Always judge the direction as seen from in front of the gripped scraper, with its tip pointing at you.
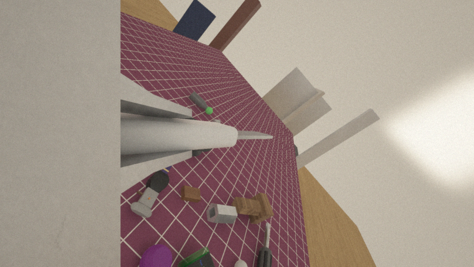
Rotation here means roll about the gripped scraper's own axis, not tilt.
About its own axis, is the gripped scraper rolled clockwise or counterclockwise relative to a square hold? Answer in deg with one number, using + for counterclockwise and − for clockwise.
13
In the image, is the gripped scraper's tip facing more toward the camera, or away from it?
Away
